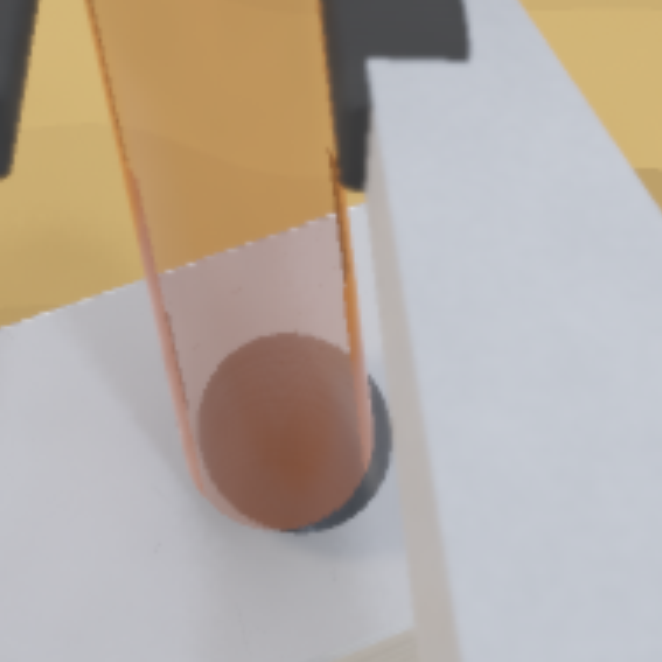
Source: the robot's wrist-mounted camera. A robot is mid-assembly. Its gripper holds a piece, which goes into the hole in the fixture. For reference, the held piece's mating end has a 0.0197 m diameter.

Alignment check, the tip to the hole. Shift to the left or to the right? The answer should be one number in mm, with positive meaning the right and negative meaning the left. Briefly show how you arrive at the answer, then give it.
Tip at [278, 437], hole at [294, 428]
Gap along the axis ≈ 4.3 mm
Pushed straight in, it lands at [276, 457]
Its miss has a component of 15.0 px to the left
Scale that way ≈ 9.6 px/mm
Offset = 15.0 / 9.6 = 1.6 mm
=> 1.6

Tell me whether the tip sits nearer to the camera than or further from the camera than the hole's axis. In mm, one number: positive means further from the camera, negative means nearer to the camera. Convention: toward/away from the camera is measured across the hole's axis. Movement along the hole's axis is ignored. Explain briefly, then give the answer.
Tip at [278, 437], hole at [294, 428]
Gap along the axis ≈ 4.3 mm
Pushed straight in, it lands at [276, 457]
Its miss has a component of 31.4 px nearer to the camera
Scale that way ≈ 9.74 px/mm
Offset = 31.4 / 9.74 = 3.2 mm
=> -3.2

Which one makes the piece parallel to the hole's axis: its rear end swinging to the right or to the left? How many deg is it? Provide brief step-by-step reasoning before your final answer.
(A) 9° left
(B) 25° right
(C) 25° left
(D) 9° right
Tip at [278, 437]
50 mm back along its center line: [224, 112]
If it were straight, that would be at [309, 157]
The difference has a component of 91.1 px to the left
At about 11.63 px/mm, that's 91.1 / 11.63 = 7.8 mm
Its rear end leans asin(7.8 / 50) = 9° that way, so its tip points to the right
=> D

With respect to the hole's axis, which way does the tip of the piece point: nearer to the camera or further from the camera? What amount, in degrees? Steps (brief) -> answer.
If it were straight, the piece would be seen about 25° from end-on
It's seen about 30° from end-on
Its rear end leans 30 - 25 = 5° further from the camera, so its tip points nearer to the camera
=> Nearer, 5°

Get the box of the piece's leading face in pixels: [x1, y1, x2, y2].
[193, 356, 364, 525]

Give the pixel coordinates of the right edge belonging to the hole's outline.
[392, 446]
